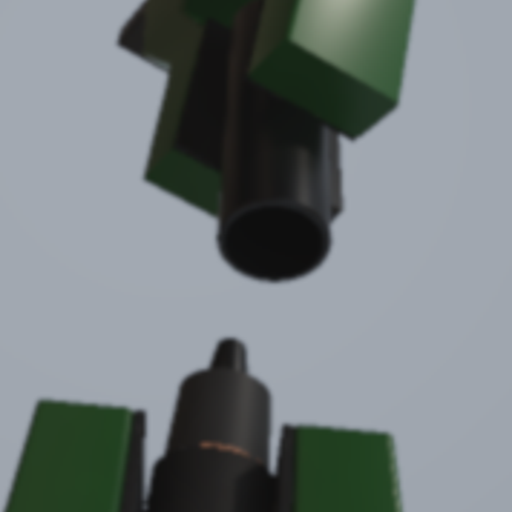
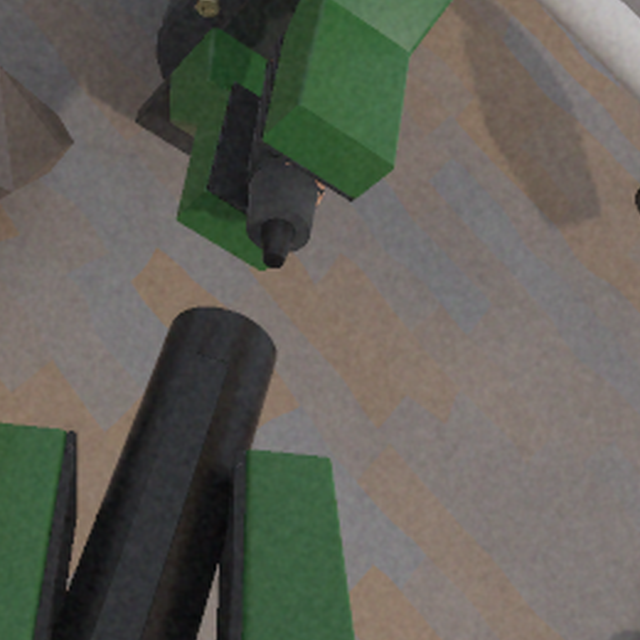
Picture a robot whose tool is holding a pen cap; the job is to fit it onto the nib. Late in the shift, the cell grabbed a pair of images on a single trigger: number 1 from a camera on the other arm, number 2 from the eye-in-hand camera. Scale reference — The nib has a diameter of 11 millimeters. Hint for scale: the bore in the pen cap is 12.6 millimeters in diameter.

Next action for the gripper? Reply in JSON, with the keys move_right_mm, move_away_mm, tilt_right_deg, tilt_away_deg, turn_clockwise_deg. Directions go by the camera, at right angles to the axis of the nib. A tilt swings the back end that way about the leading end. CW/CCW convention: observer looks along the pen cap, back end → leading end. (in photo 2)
{"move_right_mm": 5.1, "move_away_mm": 6.9, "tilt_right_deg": 7, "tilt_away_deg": 0, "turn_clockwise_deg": 0}
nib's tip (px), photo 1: [231, 346]
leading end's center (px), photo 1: [273, 243]
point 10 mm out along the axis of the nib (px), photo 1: [240, 277]
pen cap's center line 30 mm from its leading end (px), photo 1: [275, 102]
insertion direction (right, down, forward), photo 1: [-0.14, 0.67, -0.73]
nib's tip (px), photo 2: [273, 261]
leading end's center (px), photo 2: [223, 343]
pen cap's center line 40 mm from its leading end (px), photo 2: [127, 627]
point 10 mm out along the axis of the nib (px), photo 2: [266, 311]
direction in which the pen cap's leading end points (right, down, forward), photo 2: [0.32, -0.64, 0.70]
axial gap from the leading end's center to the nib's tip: 22.8 mm
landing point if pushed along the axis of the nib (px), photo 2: [244, 223]
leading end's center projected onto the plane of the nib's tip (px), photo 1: [257, 393]
